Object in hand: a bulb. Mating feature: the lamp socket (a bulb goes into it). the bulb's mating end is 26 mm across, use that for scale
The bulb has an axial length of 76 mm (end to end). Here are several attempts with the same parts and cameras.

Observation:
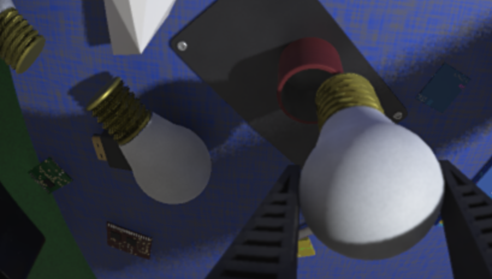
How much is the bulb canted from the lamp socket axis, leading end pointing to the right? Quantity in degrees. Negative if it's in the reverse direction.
-1
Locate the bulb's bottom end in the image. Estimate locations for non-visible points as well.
(344, 97)
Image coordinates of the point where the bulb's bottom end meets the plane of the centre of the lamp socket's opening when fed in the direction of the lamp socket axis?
(343, 94)

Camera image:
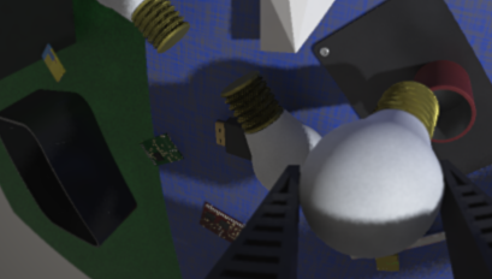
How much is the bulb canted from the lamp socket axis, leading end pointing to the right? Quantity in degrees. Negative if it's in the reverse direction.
9
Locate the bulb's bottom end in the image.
(410, 106)
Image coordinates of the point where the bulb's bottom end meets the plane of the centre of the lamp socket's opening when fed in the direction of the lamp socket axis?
(411, 98)

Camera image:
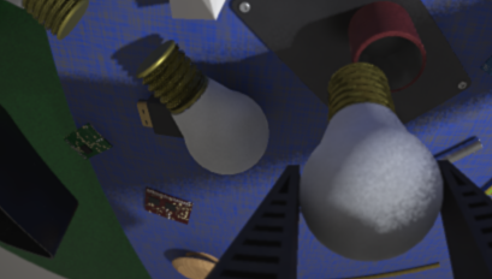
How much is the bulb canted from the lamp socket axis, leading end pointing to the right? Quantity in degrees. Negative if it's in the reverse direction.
0
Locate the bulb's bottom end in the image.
(357, 85)
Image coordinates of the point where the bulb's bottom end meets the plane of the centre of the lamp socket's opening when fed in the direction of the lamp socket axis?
(357, 85)

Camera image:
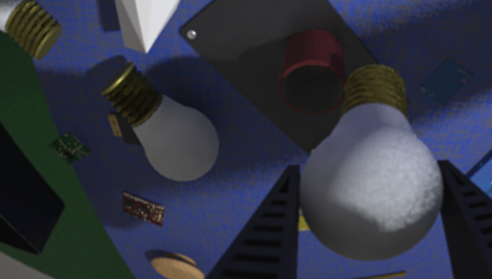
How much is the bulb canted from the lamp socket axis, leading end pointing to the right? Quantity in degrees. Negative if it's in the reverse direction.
8
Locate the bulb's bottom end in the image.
(374, 87)
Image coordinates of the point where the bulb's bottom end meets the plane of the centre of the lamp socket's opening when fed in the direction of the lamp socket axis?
(372, 77)

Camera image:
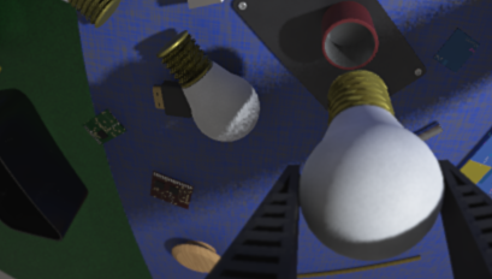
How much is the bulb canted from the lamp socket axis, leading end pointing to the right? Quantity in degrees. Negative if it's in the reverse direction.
0
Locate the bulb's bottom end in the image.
(357, 94)
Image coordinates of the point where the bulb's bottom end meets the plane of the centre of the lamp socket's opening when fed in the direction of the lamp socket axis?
(350, 45)

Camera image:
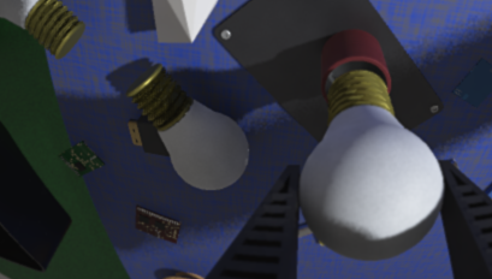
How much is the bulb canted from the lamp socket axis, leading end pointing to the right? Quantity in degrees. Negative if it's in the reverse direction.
0
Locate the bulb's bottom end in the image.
(357, 93)
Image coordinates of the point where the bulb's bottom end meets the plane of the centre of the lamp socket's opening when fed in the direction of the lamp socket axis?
(356, 87)

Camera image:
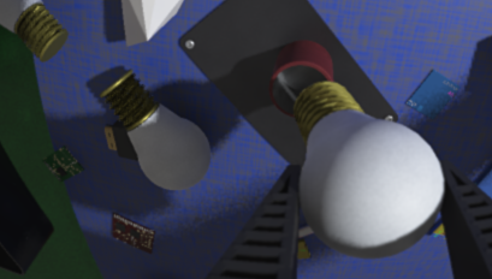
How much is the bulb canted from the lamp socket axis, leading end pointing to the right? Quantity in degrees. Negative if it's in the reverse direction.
-16
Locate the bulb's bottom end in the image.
(321, 106)
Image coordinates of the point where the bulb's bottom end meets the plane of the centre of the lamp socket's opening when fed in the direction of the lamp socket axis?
(321, 88)

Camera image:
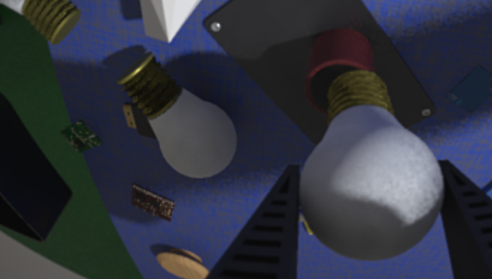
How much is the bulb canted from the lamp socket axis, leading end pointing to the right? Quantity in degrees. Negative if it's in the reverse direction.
-4
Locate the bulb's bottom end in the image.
(357, 93)
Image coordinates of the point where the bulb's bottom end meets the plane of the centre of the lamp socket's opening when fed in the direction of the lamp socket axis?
(357, 92)
